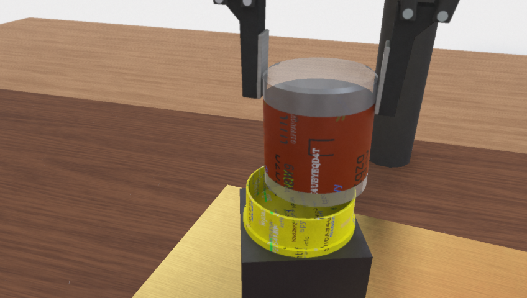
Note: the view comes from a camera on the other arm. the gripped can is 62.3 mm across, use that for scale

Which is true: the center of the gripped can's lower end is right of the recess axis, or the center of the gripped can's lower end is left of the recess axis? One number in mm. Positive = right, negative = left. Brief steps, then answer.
Leading end at (314, 179), recess at (300, 185)
Gap along the axis ≈ 2.3 mm
Pushed straight in, it lands at (314, 183)
Its miss has a component of 13.6 px right
Scale that way ≈ 1.62 px/mm
Offset = 13.6 / 1.62 = 8.4 mm
=> 8.4
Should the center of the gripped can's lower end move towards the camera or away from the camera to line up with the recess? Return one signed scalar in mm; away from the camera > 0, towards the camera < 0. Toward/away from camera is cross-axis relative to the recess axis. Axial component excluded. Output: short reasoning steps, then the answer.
Leading end at (314, 179), recess at (300, 185)
Gap along the axis ≈ 2.3 mm
Pushed straight in, it lands at (314, 183)
Its miss has a component of 4.0 px away from the camera
Scale that way ≈ 0.87 px/mm
Offset = 4.0 / 0.87 = 4.6 mm
=> -4.6
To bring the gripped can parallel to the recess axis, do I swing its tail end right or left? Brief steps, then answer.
Leading end at (314, 179)
50 mm back along its center line: (318, 104)
If it were straight, that would be at (321, 104)
The difference has a component of 3.0 px left
At about 1.79 px/mm, that's 3.0 / 1.79 = 1.7 mm
Its tail end leans asin(1.7 / 50) = 2° that way, so its leading end points right
=> Right
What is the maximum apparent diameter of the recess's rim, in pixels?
106
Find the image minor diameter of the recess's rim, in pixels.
58
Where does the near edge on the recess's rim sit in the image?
(297, 218)
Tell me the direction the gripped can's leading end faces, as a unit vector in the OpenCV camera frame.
[0.01, 0.89, 0.46]
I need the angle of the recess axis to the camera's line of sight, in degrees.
57
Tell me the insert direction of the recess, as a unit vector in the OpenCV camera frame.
[-0.02, 0.88, 0.47]
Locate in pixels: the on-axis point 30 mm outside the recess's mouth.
(303, 142)
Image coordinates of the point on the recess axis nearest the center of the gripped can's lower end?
(301, 182)
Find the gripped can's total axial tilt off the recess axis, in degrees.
2
